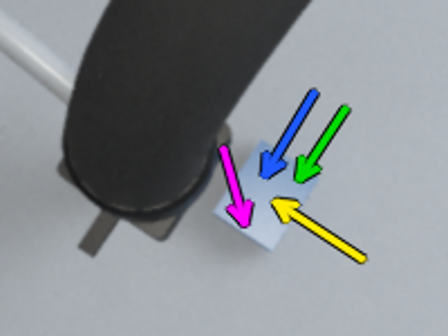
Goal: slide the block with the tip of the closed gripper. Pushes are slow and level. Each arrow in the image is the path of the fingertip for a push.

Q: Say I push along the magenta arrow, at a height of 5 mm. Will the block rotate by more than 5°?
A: Yes
